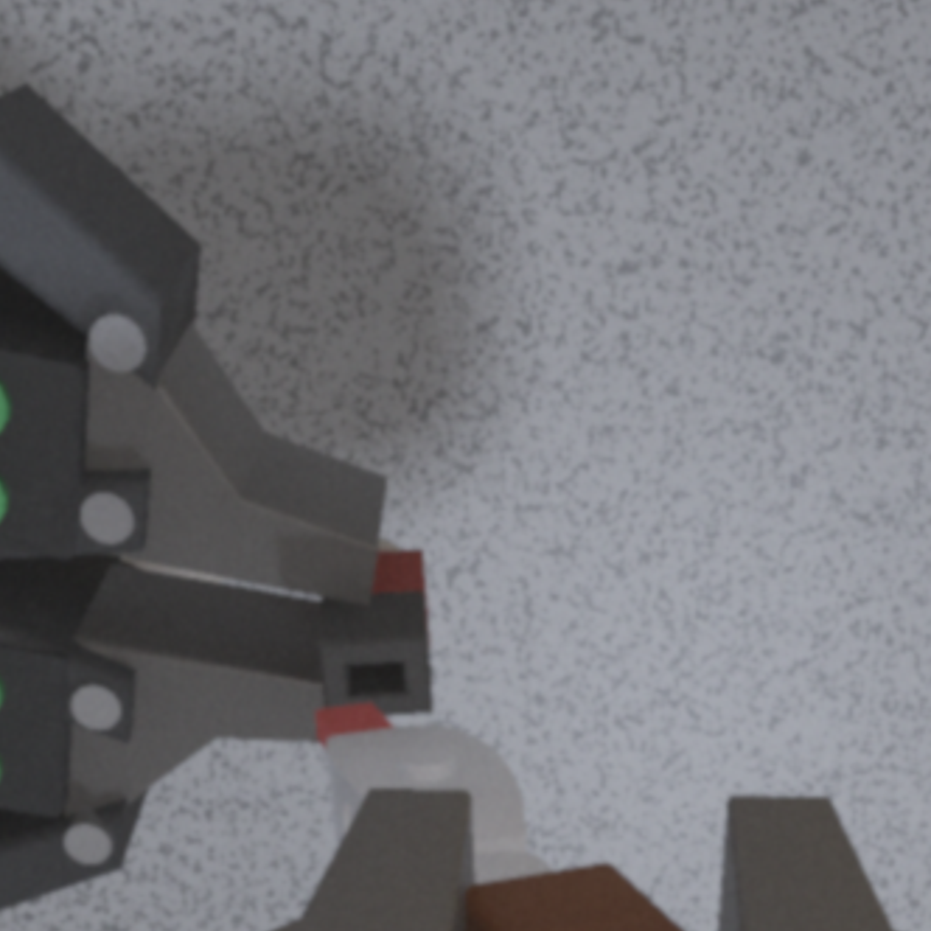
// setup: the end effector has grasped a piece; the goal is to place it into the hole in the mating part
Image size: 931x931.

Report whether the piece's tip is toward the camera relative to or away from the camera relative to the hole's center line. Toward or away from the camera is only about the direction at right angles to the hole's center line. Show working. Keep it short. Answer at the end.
Leading end at (343, 720), hole at (375, 679)
Gap along the axis ≈ 13.8 mm
Pushed straight in, it lands at (348, 655)
Its miss has a component of 22.2 px toward the camera
Scale that way ≈ 10.25 px/mm
Offset = 22.2 / 10.25 = 2.2 mm
=> toward
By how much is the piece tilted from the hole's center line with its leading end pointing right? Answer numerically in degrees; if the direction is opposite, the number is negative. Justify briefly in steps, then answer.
Leading end at (343, 720)
30 mm back along its center line: (447, 838)
If it were straight, that would be at (332, 908)
The difference has a component of 111.4 px right
At about 14.75 px/mm, that's 111.4 / 14.75 = 7.6 mm
Its rear end leans asin(7.6 / 30) = 15° that way, so its leading end points left
=> -15
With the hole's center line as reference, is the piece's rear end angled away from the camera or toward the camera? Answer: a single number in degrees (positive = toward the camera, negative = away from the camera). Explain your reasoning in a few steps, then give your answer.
Leading end at (343, 720)
30 mm back along its center line: (447, 838)
If it were straight, that would be at (332, 908)
The difference has a component of 65.5 px toward the camera
At about 12.66 px/mm, that's 65.5 / 12.66 = 5.2 mm
Its rear end leans asin(5.2 / 30) = 10° that way, so its leading end points away from the camera
=> 10
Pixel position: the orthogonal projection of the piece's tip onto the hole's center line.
(373, 746)
